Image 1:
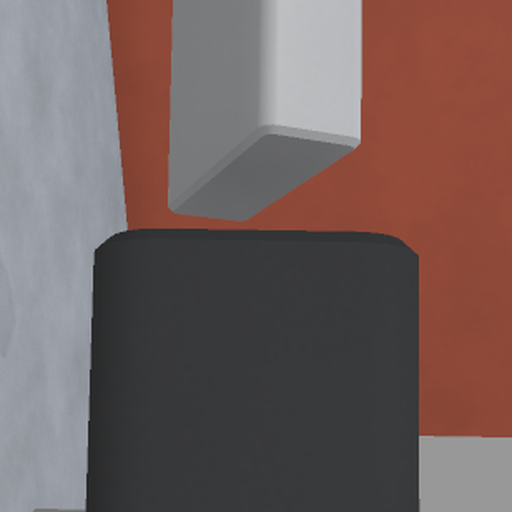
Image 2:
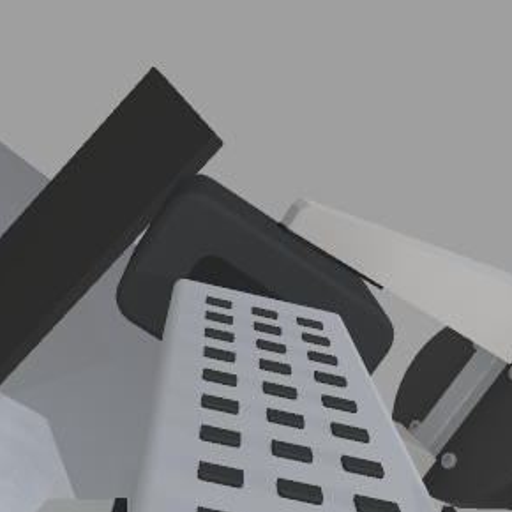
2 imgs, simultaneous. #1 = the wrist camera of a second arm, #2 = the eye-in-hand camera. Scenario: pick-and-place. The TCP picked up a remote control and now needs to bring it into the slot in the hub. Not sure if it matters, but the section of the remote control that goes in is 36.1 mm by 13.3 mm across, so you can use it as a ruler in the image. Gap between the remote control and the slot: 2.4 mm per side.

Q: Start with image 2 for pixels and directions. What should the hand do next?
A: Roll the remote control 20.2° clockwise, as seen from its back end. Shift the remote control 2.1 mm right and 4.8 mm down in the image. Then push it straight in.
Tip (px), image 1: (253, 183)
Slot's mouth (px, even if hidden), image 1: (230, 286)
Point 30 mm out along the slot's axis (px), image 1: (234, 59)
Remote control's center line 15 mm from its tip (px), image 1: (255, 75)
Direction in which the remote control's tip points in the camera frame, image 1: [-0.02, 1.00, -0.10]
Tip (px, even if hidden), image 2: (252, 325)
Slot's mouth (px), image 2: (259, 329)
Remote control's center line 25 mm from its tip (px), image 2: (257, 358)
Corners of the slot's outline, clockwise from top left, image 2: (205, 247), (355, 345), (310, 407), (162, 313)
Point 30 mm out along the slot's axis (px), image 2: (265, 368)
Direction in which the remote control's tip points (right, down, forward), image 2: [-0.02, -0.29, 0.96]
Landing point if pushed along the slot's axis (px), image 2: (250, 309)
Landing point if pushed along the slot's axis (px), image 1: (251, 293)
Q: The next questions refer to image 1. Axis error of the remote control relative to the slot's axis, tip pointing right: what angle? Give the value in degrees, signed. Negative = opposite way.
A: 0.0
